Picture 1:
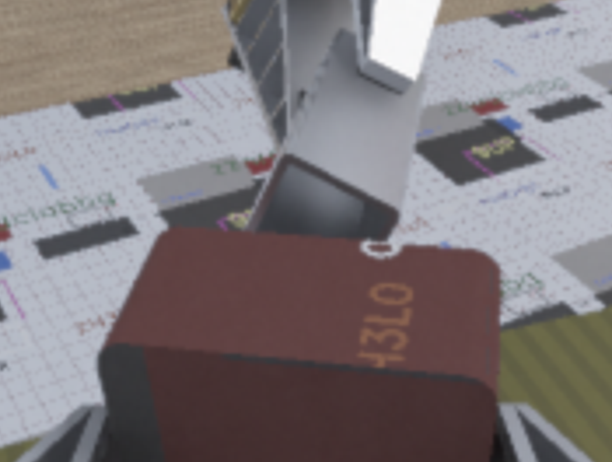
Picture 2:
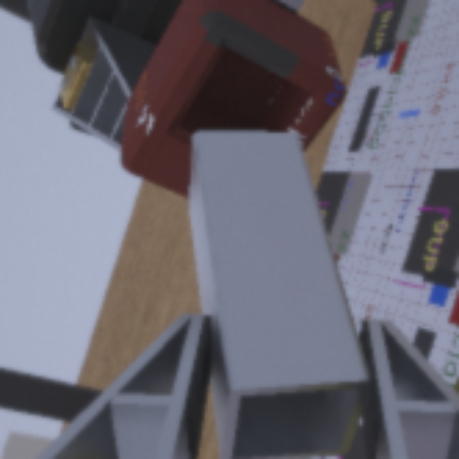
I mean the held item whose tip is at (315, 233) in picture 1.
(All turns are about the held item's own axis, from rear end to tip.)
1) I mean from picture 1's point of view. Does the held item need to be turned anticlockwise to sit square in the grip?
No

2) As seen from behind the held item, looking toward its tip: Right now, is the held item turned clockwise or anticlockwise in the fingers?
Clockwise

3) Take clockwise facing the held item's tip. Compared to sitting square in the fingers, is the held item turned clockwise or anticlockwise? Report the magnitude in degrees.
Anticlockwise, 7°
